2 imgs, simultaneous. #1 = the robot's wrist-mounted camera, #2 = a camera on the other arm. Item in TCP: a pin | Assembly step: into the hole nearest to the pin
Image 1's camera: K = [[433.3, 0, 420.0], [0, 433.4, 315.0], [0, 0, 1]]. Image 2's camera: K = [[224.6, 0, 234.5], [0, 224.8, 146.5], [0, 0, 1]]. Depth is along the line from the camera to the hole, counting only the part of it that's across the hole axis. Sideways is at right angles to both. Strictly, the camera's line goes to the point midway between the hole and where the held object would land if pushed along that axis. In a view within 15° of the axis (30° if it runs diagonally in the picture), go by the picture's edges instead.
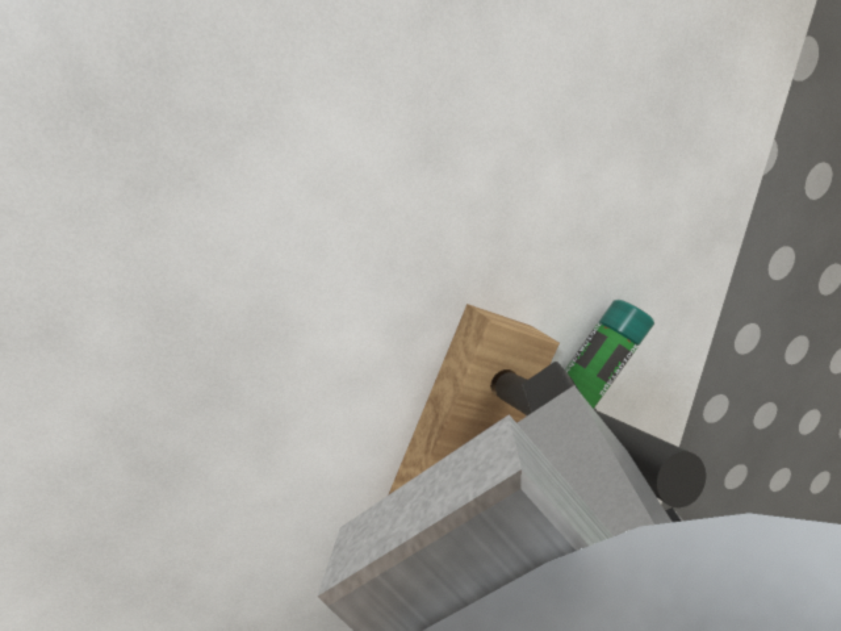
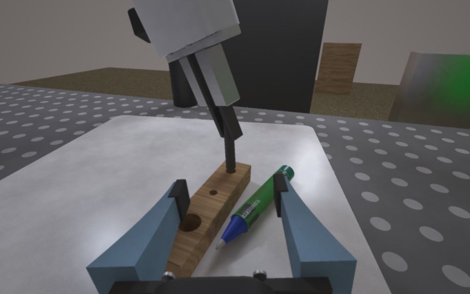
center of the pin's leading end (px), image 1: (509, 387)
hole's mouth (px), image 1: (504, 383)
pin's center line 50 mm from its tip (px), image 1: (606, 439)
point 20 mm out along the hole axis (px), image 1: (536, 413)
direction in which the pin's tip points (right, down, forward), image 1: [-0.21, -0.06, 0.98]
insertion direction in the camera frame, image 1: [-0.28, -0.29, 0.92]
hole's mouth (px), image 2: (230, 170)
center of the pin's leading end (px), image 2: (230, 167)
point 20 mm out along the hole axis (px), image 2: (230, 152)
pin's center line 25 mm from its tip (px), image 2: (229, 142)
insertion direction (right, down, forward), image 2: [-0.01, 0.89, 0.45]
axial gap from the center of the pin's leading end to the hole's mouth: 3.4 mm
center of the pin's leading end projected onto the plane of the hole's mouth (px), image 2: (230, 170)
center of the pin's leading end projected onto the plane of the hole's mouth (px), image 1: (504, 382)
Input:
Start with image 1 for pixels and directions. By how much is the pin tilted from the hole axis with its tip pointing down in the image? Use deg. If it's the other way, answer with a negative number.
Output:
7
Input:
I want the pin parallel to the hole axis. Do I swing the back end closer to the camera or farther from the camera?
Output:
farther
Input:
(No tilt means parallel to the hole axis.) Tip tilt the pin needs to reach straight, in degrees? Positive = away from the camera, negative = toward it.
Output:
-13°
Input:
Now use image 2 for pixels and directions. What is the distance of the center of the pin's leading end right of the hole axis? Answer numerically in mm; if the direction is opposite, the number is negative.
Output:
0.0
